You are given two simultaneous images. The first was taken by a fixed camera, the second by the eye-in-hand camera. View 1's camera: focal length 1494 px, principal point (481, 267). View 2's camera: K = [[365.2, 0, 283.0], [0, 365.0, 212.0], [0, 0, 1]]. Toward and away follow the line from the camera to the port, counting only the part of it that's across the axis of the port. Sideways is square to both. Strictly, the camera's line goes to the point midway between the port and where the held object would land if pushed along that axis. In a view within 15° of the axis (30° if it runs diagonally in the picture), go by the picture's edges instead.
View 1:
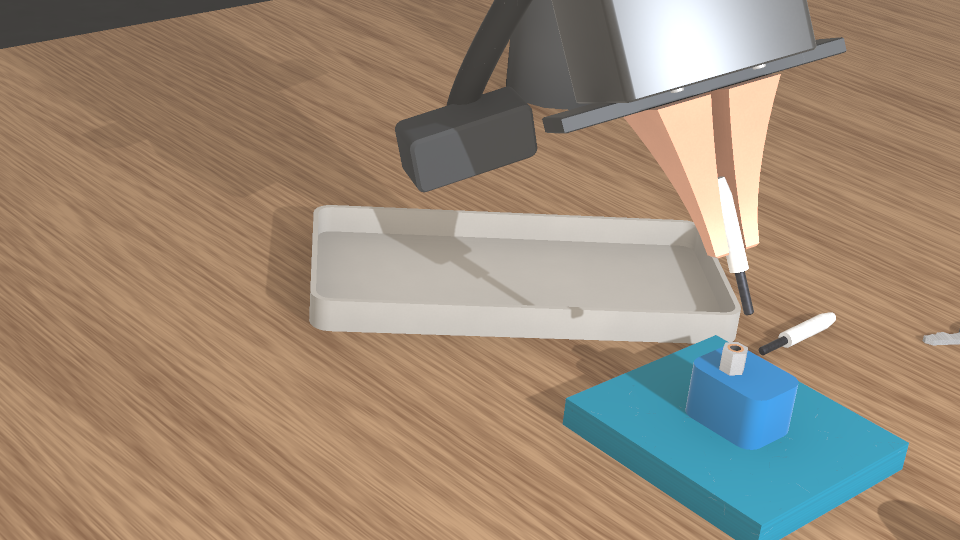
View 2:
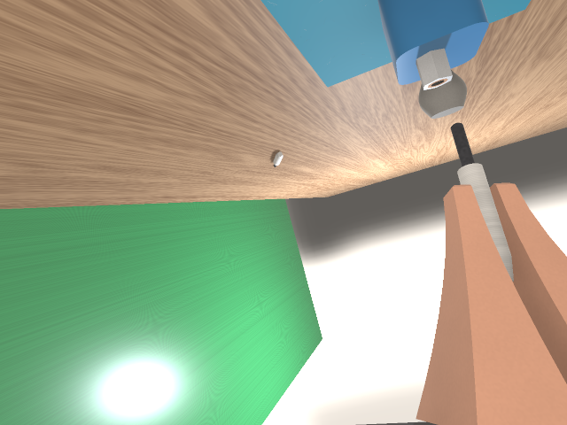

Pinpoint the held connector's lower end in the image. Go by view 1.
(749, 314)
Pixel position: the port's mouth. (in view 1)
(735, 348)
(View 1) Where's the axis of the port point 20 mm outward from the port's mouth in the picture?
(744, 303)
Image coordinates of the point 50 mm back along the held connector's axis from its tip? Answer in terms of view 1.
(721, 191)
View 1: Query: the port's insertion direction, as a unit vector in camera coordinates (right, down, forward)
[-0.09, 0.88, 0.46]
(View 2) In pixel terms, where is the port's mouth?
(437, 83)
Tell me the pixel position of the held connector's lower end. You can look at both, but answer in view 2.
(456, 125)
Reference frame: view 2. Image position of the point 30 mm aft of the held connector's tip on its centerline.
(479, 202)
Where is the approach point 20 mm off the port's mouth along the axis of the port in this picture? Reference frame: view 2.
(454, 138)
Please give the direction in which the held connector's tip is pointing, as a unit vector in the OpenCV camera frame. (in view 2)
[-0.04, -0.90, 0.43]
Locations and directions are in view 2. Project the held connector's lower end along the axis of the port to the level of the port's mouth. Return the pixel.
(443, 82)
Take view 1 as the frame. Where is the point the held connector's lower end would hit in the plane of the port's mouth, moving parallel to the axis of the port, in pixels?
(742, 348)
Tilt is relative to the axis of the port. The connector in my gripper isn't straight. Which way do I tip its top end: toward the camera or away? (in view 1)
Toward the camera.
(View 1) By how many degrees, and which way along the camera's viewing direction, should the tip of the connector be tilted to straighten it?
12.2° away from the camera
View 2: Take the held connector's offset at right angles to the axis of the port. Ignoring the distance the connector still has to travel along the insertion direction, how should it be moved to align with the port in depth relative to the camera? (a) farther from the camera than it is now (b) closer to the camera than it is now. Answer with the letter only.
b
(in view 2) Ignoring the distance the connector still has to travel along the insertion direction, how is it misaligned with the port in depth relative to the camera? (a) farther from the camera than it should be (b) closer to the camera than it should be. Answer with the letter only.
a
